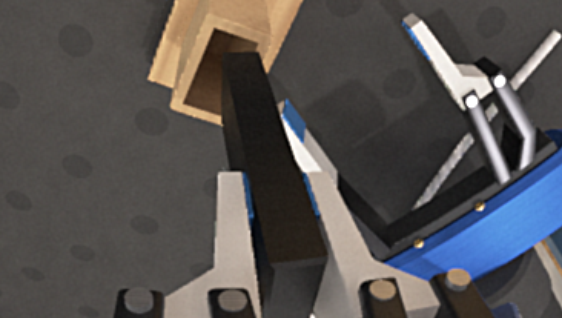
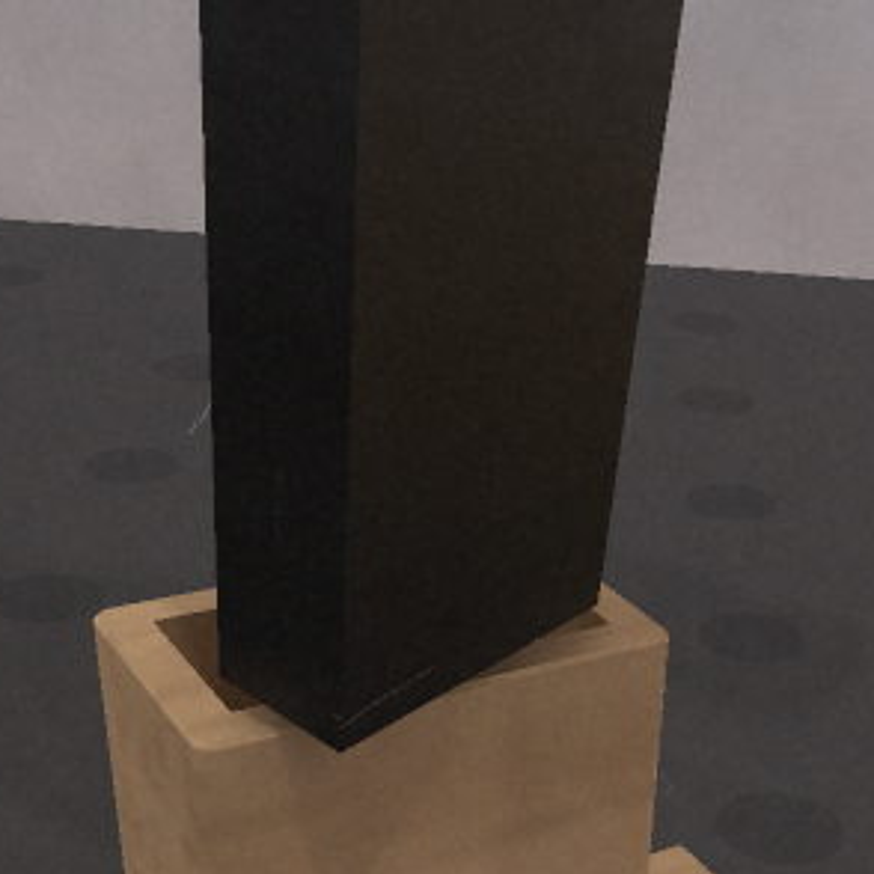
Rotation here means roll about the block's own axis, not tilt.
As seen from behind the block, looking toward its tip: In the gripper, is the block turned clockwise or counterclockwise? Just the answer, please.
Counterclockwise
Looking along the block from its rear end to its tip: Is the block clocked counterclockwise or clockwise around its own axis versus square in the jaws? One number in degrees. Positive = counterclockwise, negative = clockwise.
2
